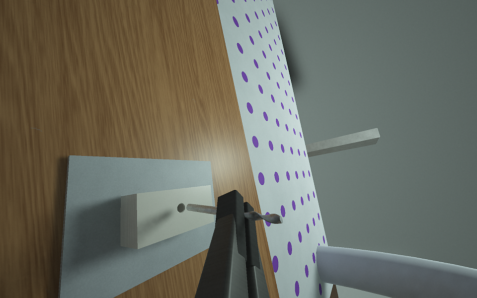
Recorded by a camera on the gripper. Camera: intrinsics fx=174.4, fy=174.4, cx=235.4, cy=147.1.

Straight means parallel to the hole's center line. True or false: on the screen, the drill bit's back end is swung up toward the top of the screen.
False
